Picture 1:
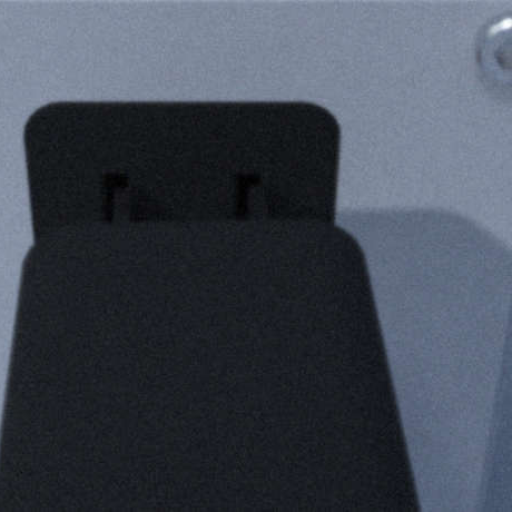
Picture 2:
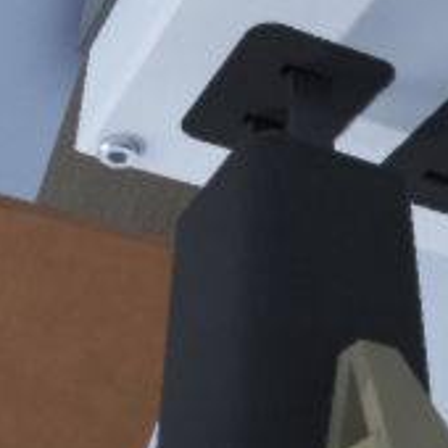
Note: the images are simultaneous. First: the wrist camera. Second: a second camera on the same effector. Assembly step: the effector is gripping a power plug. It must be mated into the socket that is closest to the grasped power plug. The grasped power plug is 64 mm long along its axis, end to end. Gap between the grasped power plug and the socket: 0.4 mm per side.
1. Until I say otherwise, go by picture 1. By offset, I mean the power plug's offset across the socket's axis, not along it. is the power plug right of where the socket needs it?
yes

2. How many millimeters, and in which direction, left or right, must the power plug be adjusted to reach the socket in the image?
0.6 mm, left

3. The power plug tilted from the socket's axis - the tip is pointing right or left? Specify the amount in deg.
1.9° left

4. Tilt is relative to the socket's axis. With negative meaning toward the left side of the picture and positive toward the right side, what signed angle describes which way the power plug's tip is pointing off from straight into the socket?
-1.9°

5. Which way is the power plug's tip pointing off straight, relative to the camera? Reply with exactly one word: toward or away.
away

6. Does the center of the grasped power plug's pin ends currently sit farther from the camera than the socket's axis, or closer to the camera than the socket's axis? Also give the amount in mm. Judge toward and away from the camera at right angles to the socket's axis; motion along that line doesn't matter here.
0.4 mm farther
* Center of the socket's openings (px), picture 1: [183, 206]
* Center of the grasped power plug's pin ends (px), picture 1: [189, 212]
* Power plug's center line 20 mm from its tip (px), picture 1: [195, 347]
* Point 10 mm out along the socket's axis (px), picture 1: [181, 271]
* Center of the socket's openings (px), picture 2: [284, 101]
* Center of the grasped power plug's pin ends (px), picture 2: [288, 102]
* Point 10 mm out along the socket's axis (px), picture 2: [285, 156]
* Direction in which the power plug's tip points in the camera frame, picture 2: [0.01, -0.75, 0.67]
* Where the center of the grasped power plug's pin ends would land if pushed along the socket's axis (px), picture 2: [288, 99]
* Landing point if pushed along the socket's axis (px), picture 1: [189, 209]
